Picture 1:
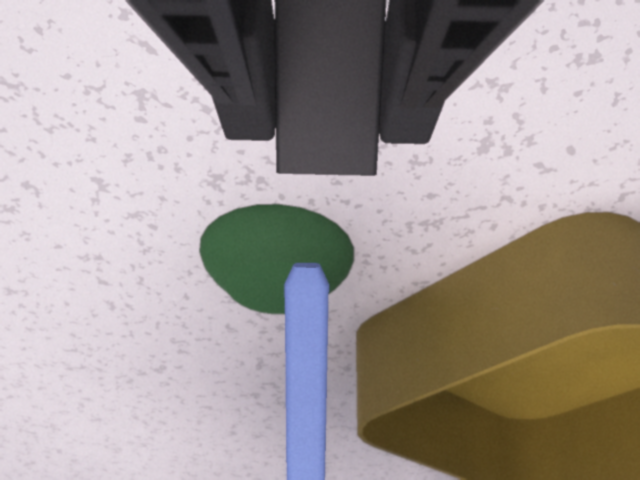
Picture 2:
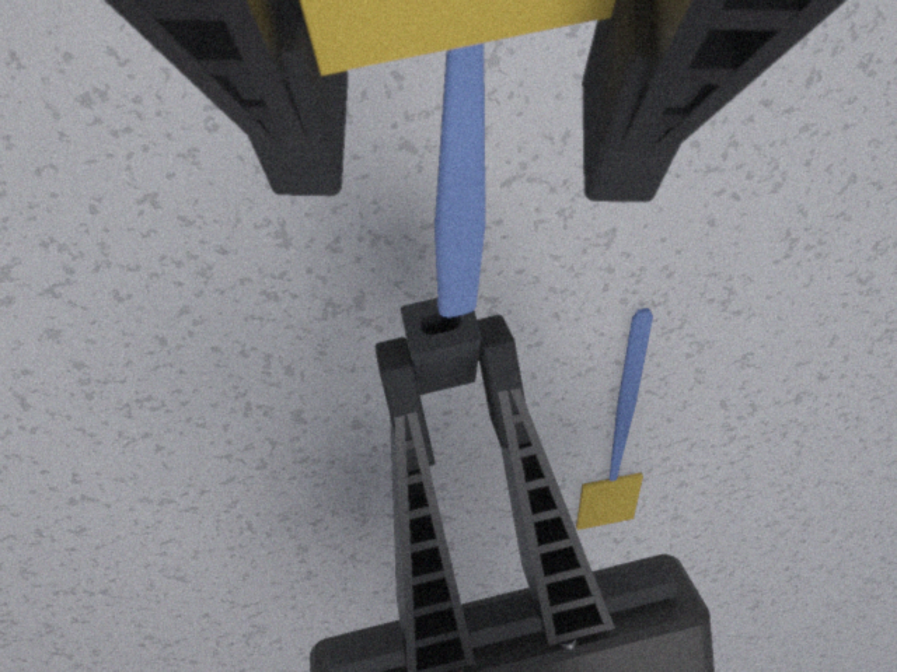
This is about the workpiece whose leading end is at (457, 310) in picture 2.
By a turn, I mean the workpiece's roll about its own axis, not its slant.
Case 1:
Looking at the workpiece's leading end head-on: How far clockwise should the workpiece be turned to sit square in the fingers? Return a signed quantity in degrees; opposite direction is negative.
-14
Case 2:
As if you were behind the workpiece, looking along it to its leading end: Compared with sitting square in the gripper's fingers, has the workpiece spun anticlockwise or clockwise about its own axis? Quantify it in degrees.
14 deg anticlockwise
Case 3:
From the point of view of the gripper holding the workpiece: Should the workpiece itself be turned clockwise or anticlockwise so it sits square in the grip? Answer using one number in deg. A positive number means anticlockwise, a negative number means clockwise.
-14
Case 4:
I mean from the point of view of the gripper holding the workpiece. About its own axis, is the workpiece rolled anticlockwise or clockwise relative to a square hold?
anticlockwise
